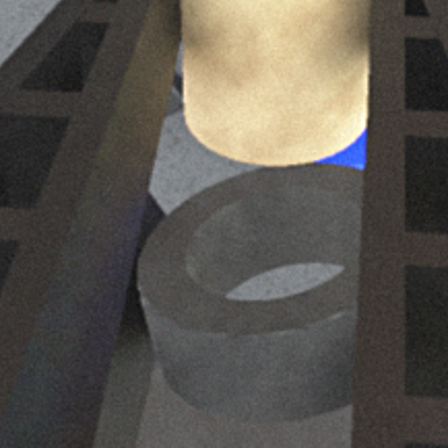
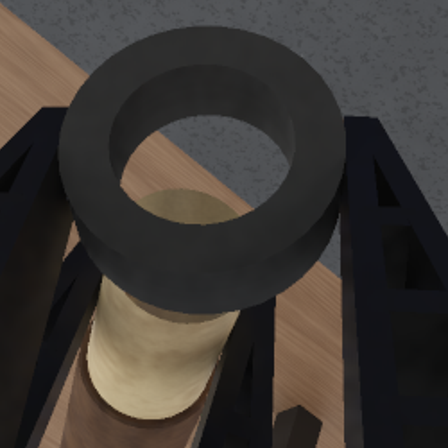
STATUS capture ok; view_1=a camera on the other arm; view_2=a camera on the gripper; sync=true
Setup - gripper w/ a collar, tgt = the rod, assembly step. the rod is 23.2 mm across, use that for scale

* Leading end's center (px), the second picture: (206, 188)
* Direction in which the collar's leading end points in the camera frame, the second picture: [0.04, 0.57, 0.82]
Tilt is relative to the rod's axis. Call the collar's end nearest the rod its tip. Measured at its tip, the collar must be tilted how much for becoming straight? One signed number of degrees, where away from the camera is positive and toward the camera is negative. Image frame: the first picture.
-6°
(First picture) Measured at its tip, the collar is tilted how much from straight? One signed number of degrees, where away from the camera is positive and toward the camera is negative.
+6°
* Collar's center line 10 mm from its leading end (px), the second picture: (202, 152)
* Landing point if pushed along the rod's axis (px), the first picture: (275, 109)
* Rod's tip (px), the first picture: (276, 108)
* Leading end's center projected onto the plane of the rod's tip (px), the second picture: (184, 255)
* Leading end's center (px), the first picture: (275, 239)
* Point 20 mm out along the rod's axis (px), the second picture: (205, 190)
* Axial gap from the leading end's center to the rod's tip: 20.9 mm
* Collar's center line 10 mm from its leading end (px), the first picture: (289, 301)
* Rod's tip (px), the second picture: (184, 253)
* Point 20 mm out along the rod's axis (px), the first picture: (276, 233)
